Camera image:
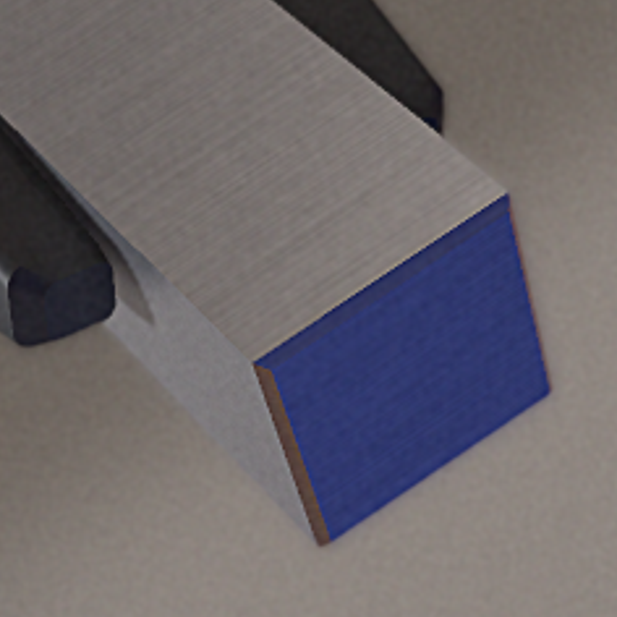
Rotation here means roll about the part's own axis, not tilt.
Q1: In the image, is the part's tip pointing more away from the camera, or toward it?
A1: toward
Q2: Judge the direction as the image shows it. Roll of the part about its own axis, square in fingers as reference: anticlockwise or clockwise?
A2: anticlockwise
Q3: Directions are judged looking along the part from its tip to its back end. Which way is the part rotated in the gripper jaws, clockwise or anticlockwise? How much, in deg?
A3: 13° anticlockwise
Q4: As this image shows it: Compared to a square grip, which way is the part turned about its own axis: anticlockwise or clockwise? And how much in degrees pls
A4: 13° anticlockwise
